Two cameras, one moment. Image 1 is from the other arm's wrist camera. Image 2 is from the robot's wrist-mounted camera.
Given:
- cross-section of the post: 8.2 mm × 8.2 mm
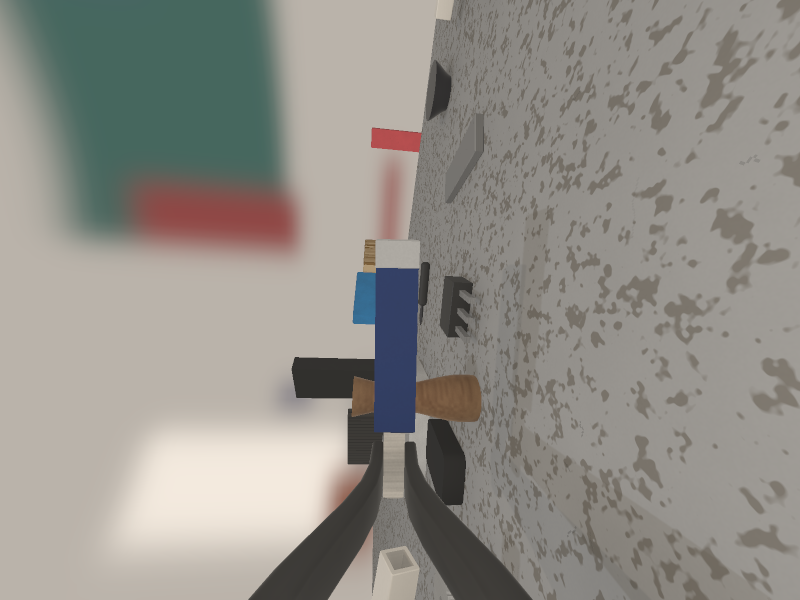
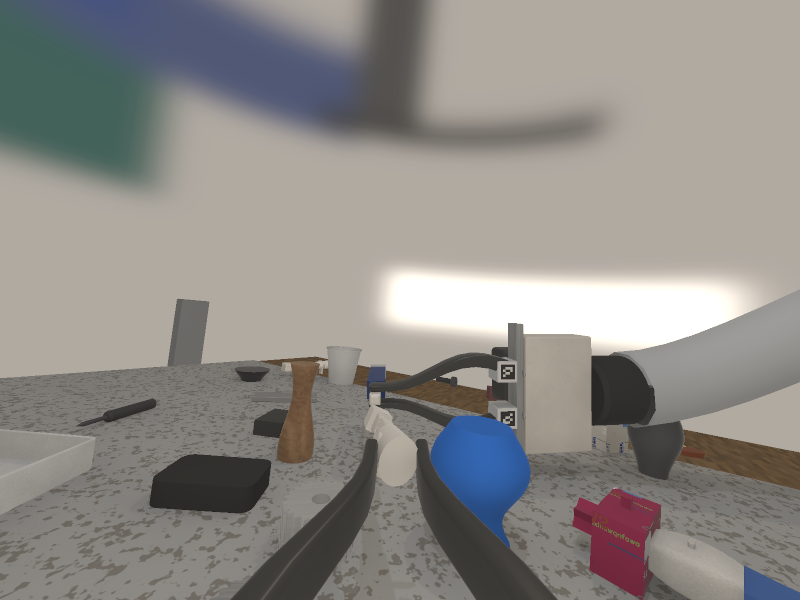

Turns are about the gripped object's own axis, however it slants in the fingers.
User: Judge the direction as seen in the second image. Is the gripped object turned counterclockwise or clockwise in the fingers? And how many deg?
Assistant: 23.9° clockwise
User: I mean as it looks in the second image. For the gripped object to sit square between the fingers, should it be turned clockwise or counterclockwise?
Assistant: counterclockwise
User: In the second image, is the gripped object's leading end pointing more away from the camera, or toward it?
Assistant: away
